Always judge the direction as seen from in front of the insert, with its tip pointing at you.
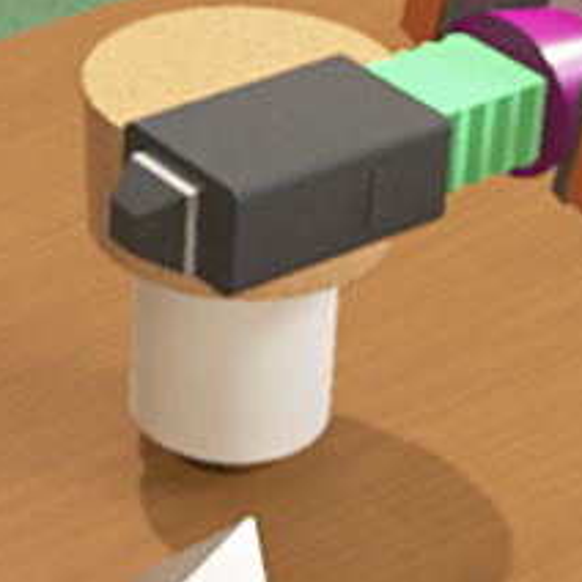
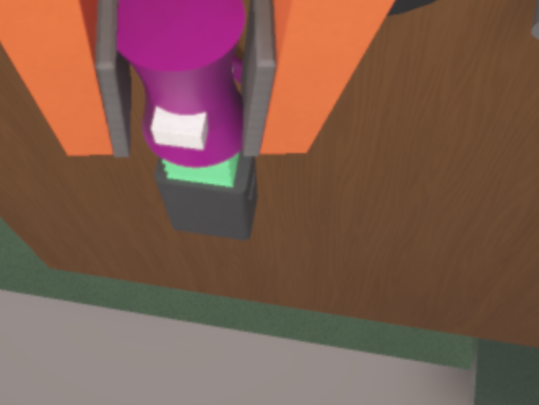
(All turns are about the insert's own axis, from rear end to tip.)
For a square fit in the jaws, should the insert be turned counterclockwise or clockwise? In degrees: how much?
11.7 deg clockwise
